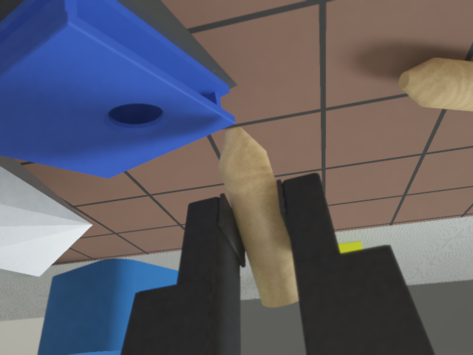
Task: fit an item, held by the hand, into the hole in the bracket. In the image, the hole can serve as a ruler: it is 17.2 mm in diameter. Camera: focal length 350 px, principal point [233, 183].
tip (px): [233, 130]
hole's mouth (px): [136, 120]
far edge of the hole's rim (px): [141, 131]
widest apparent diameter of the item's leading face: 17 px
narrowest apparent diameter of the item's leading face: 3 px
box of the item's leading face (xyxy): [225, 127, 241, 132]
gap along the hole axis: 5.3 mm
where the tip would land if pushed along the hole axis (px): [230, 116]
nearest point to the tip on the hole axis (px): [138, 135]

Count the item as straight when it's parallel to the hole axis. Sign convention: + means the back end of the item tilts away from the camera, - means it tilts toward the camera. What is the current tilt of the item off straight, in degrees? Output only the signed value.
+14.9

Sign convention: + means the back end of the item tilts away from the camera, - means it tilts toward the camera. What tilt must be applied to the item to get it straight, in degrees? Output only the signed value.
-14.9

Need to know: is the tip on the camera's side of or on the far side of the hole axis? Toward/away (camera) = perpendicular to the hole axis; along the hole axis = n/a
far side

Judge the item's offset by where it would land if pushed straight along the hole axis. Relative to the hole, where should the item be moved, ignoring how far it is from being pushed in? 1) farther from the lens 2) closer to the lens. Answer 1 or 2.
2

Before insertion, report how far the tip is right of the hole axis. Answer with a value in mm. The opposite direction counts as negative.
30.7

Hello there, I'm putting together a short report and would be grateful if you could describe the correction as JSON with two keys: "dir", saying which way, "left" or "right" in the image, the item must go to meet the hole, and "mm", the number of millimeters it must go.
{"dir": "left", "mm": 30.7}

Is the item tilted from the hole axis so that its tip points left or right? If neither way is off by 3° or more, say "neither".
left

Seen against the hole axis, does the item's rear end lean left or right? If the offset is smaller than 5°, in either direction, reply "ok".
right
